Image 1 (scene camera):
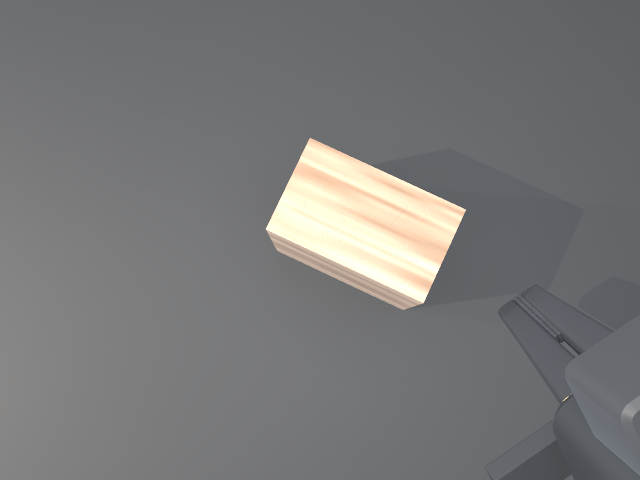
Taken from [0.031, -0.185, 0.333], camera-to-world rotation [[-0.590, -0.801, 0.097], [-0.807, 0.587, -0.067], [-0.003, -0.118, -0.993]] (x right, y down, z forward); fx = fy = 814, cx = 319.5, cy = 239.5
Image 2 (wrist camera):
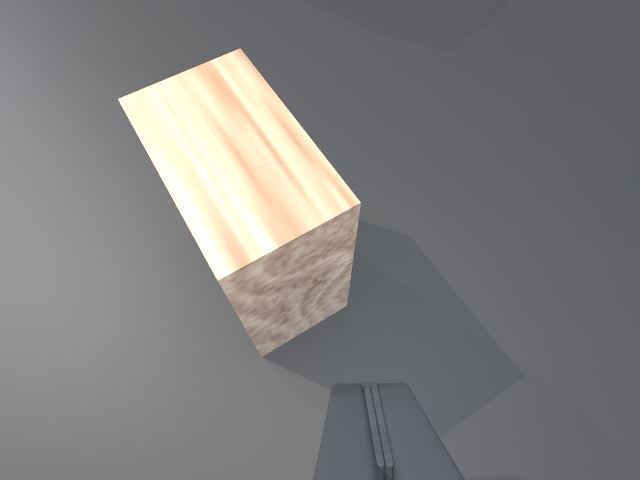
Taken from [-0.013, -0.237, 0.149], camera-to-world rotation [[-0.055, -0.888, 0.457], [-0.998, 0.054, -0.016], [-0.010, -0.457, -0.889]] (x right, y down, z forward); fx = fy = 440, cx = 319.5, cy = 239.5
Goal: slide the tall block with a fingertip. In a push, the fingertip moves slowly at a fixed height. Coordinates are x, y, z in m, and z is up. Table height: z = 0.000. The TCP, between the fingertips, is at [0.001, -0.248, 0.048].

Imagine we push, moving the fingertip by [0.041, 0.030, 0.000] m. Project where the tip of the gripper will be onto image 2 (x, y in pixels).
[237, 234]

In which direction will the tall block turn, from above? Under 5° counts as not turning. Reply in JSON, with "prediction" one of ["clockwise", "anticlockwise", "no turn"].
{"prediction": "clockwise"}
